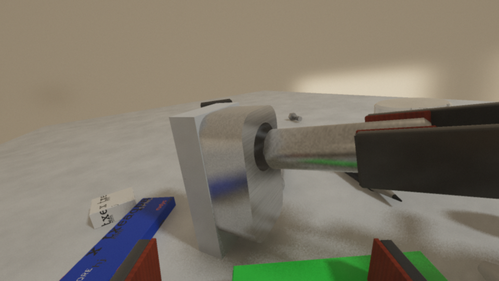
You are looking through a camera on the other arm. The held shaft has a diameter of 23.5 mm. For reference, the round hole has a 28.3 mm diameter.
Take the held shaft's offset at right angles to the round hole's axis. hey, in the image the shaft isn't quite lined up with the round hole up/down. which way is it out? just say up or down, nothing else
down

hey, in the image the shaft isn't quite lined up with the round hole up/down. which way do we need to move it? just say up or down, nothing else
up

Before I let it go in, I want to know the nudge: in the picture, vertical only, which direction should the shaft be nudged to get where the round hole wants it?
Up

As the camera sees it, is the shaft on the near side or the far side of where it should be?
the far side

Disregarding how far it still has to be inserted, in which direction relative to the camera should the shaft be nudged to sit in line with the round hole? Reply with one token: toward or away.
toward

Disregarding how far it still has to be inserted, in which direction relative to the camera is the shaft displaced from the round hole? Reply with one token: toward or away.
away

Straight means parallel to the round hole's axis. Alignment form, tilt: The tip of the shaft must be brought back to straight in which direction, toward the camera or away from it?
The tip must be brought back 6° toward the camera.

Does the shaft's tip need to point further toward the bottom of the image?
No
